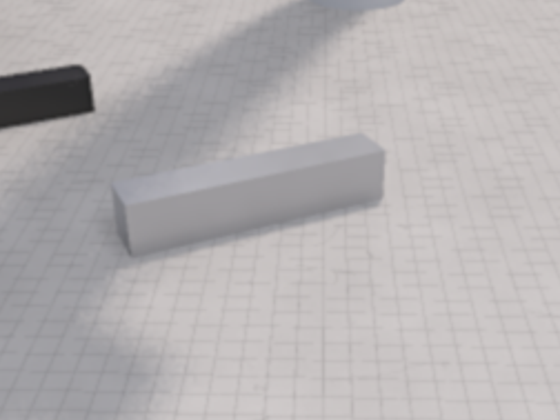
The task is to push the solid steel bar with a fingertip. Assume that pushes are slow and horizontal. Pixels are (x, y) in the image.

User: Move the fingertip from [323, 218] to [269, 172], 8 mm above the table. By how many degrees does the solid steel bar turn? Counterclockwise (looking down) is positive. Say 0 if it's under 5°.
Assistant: 37
